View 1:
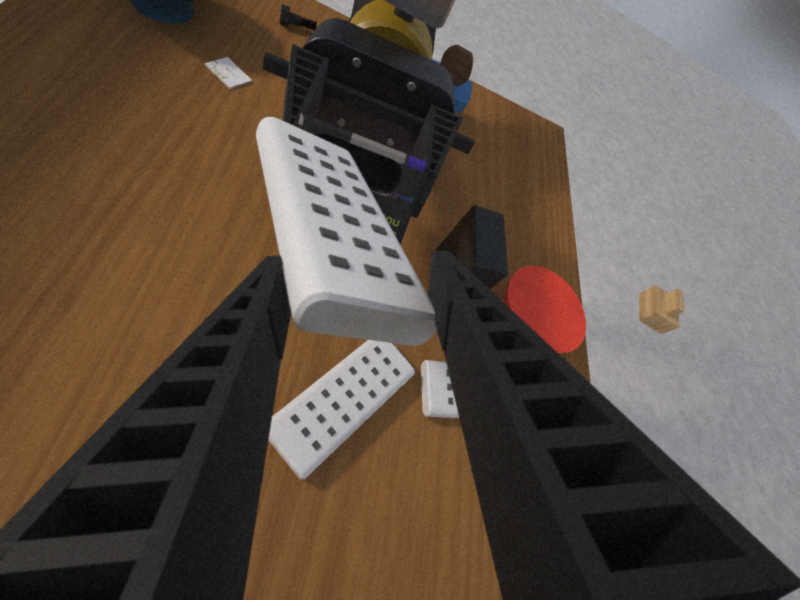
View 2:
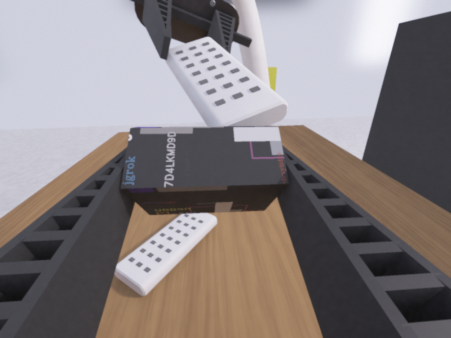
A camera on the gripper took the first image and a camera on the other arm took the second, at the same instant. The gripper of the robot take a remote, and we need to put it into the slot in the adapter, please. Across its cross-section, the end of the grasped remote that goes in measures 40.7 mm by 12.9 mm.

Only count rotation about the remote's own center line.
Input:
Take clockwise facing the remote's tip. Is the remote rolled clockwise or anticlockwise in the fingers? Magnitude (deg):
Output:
30° anticlockwise
